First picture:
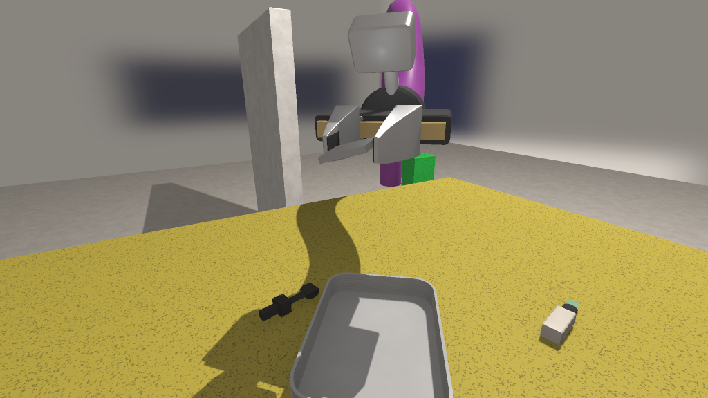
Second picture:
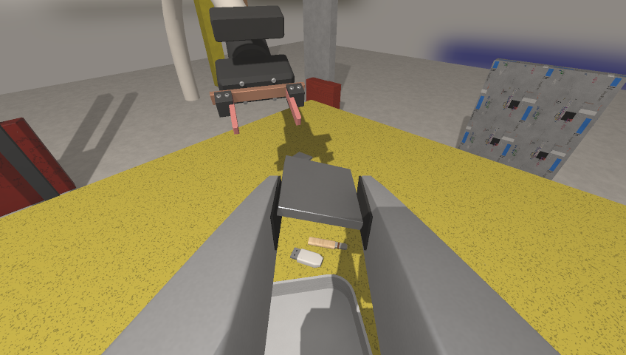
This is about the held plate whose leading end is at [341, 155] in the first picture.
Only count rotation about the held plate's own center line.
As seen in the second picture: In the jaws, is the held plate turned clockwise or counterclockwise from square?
clockwise

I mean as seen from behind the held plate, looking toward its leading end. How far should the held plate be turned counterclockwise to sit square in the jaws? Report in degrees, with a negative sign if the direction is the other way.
+15
